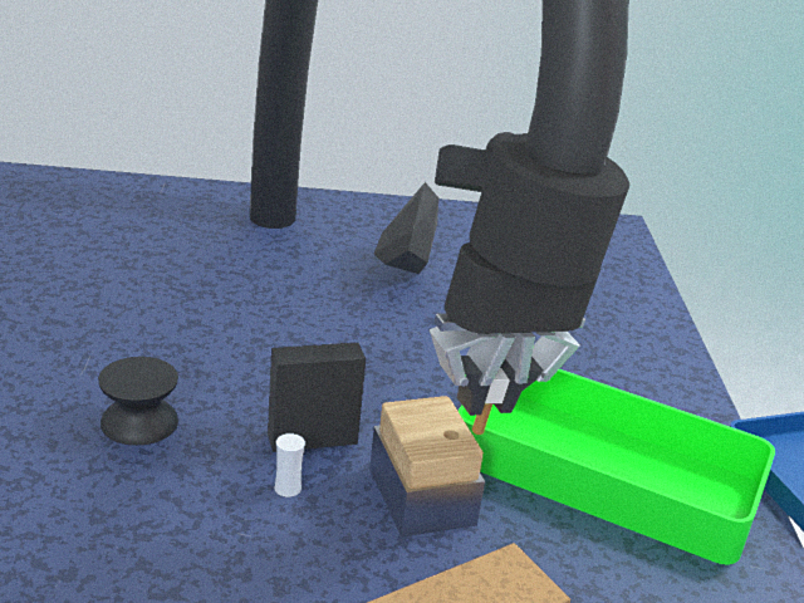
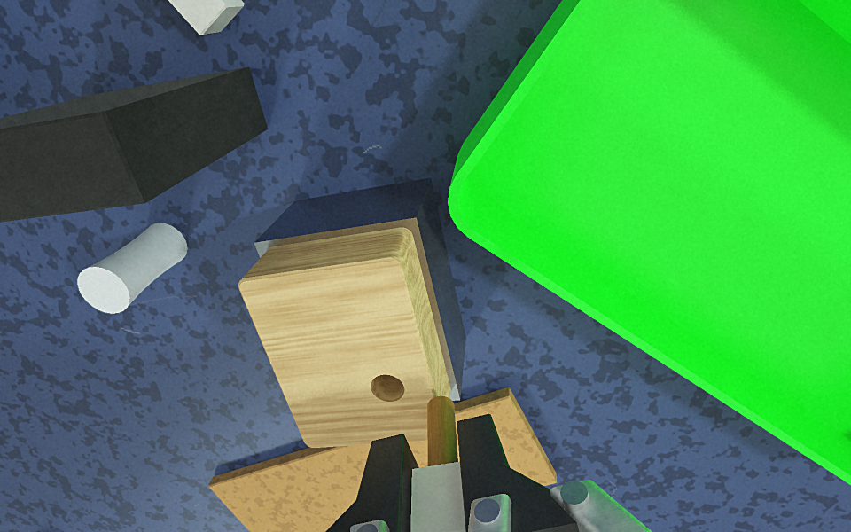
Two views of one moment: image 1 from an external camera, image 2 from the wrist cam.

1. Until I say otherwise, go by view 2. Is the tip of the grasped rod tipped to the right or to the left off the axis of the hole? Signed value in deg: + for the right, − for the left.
-7
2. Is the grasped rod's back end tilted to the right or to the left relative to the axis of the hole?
right
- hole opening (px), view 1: x=451, y=434
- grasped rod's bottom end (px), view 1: x=477, y=431
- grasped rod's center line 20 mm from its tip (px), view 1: x=486, y=403
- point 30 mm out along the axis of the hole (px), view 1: x=457, y=391
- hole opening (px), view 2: x=387, y=388
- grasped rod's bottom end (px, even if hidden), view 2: x=440, y=403
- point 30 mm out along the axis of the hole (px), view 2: x=361, y=482
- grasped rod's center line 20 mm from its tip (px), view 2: x=443, y=466
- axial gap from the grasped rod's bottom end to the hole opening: 3 mm
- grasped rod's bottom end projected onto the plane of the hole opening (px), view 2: x=441, y=395
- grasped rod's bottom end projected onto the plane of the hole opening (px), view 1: x=476, y=436
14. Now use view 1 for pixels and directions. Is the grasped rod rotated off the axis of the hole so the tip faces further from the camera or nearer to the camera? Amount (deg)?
2° nearer
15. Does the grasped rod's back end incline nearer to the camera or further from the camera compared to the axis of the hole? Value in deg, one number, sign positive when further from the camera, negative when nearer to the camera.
2
